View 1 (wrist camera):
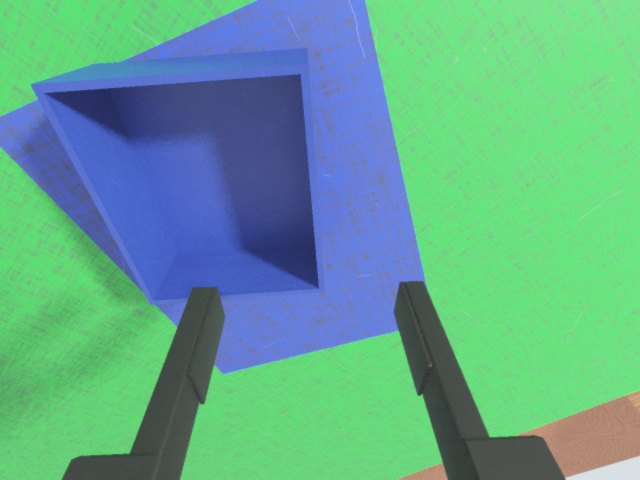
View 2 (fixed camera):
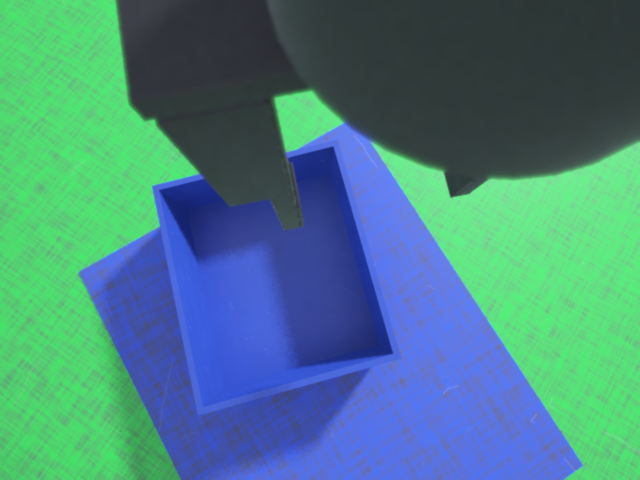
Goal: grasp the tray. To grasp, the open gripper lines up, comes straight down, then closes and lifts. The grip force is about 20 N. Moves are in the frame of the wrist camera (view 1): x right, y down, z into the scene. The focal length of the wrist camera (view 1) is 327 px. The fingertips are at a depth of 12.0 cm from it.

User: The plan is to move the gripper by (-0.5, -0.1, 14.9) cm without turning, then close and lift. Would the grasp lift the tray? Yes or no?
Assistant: No

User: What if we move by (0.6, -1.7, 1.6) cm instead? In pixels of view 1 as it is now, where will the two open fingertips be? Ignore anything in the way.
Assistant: (248, 254) and (402, 250)

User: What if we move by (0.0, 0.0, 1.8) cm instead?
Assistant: (234, 294) and (386, 289)

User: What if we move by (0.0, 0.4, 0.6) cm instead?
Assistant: (225, 310) and (391, 305)

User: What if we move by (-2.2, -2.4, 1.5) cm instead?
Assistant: (178, 235) and (334, 232)
